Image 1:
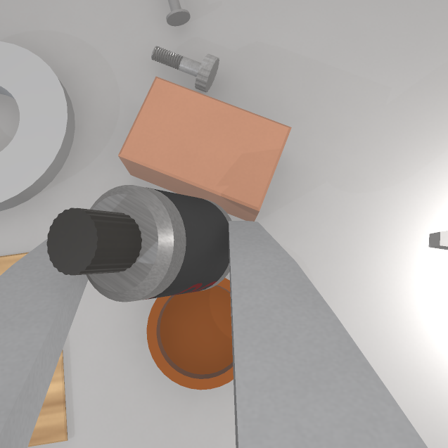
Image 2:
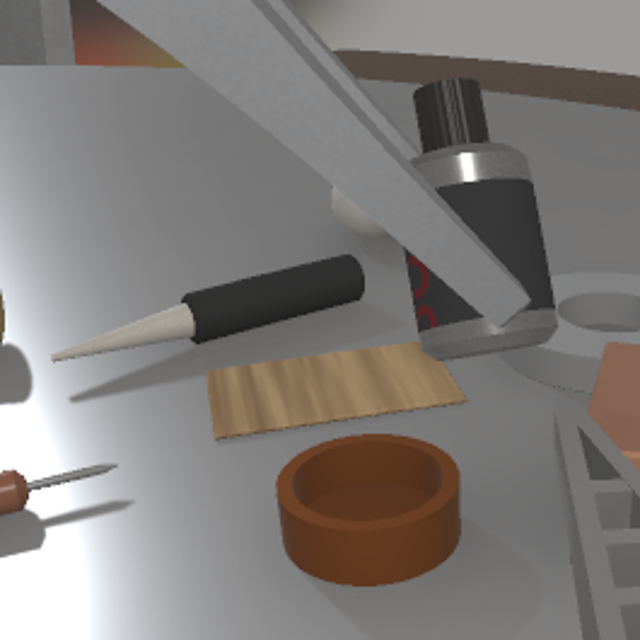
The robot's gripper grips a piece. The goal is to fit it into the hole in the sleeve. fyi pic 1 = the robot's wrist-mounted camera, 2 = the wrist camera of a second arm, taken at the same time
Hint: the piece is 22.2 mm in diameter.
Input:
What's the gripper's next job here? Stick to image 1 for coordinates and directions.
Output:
Tilt the piece's tail end 27 degrees right and 5 degrees toward the top of the picture, pivoting on its leading end. Move the piece 21.1 mm toward the bottom of the picture. Then push it straight in.
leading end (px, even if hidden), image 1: (199, 244)
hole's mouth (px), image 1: (202, 329)
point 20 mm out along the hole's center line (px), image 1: (200, 334)
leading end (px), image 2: (492, 351)
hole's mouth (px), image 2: (367, 478)
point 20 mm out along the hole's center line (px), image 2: (360, 369)
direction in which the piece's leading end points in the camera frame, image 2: [0.17, 0.98, 0.07]
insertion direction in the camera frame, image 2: [0.01, 0.86, 0.50]
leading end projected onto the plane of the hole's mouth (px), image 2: (492, 466)
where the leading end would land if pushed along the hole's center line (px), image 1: (201, 252)
